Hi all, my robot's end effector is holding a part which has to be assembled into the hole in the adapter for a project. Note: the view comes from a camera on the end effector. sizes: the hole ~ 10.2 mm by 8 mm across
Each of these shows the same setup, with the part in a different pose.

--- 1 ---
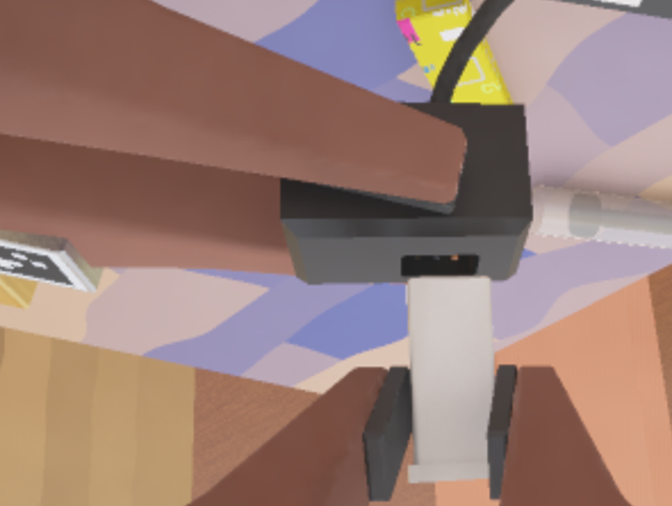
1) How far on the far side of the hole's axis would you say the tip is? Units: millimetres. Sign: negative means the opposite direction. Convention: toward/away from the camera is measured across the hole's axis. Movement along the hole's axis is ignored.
-11
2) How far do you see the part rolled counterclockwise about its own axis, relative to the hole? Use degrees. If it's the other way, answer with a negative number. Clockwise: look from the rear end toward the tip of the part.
-1
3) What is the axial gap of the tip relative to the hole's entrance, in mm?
6

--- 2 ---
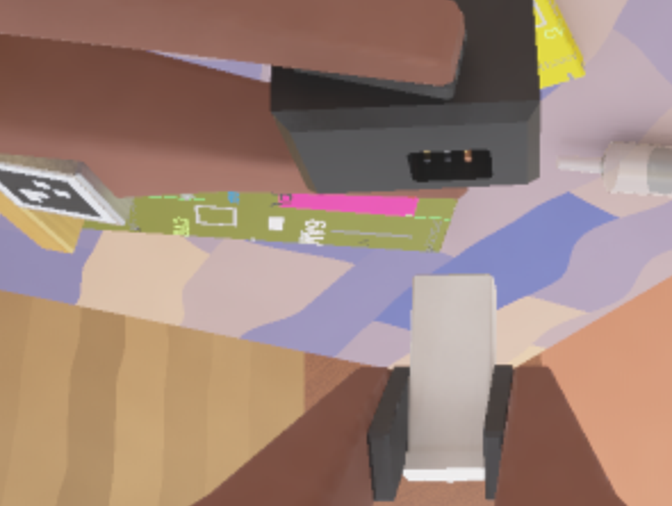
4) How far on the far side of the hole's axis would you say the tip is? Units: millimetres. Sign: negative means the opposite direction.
+4
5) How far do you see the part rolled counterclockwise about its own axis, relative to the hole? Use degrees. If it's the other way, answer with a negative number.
+3
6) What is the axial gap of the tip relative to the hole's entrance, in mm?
14
